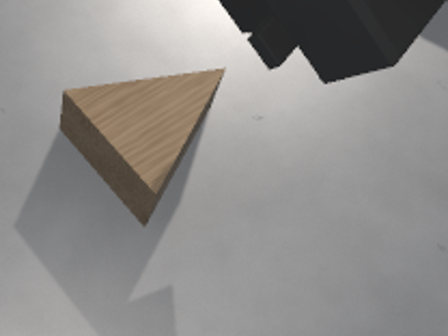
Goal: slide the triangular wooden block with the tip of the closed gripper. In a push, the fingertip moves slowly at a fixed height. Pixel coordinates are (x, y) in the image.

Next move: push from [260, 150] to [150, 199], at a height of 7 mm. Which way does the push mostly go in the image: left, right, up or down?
left

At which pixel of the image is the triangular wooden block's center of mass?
[143, 135]

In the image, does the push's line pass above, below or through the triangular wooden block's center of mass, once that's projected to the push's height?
Below it

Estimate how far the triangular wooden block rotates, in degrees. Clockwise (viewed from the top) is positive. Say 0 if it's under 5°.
20
